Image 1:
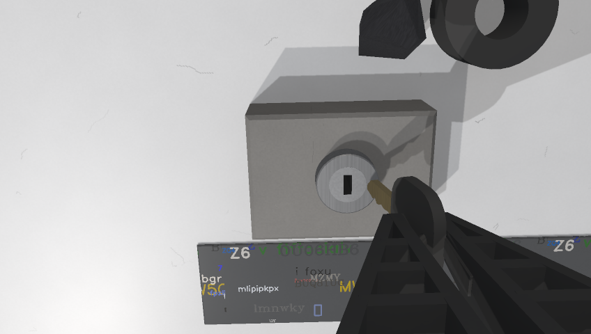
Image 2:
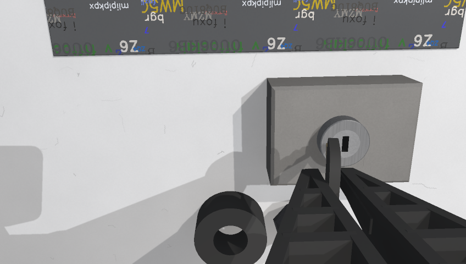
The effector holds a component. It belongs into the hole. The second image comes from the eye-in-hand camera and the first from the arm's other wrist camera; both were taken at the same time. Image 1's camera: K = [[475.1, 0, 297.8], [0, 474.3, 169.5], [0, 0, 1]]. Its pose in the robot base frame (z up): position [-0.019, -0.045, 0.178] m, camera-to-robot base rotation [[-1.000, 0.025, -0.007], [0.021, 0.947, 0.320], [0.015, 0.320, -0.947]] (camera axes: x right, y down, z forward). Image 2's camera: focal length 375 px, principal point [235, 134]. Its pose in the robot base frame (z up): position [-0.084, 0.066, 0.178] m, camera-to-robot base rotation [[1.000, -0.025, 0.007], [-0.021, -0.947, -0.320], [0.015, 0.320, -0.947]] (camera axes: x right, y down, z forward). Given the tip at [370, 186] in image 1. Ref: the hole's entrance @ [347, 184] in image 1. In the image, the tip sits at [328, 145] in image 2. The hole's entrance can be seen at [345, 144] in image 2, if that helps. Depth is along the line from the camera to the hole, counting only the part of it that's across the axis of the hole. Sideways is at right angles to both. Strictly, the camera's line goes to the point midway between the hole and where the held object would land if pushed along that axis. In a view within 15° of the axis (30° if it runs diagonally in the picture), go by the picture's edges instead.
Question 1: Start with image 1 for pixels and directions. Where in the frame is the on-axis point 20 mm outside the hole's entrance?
[355, 208]

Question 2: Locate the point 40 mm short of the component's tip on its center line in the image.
[428, 239]

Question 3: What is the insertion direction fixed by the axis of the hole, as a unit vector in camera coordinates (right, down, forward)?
[-0.01, -0.32, 0.95]

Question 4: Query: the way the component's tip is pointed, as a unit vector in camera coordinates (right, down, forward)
[-0.23, -0.31, 0.92]

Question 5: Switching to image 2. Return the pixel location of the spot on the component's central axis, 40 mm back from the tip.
[332, 188]

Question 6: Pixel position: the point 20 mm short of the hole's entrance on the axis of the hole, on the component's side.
[360, 162]

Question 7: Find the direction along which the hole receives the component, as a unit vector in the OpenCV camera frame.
[-0.01, -0.32, 0.95]

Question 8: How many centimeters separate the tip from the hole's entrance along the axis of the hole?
0.15 cm

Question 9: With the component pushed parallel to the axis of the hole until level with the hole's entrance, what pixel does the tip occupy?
[327, 144]

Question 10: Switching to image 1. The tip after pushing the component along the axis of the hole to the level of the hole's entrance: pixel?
[369, 184]

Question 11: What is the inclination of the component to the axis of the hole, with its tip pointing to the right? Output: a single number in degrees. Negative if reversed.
-11.4

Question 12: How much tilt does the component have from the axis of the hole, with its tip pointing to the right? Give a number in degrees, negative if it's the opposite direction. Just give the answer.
-11.4

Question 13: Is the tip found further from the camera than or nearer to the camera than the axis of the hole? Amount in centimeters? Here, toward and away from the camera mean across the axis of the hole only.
Further, 0.28 cm

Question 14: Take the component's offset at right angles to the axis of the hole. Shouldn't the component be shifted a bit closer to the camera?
Yes

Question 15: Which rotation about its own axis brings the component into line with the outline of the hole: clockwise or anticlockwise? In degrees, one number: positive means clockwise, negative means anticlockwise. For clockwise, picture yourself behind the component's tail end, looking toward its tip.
0.0
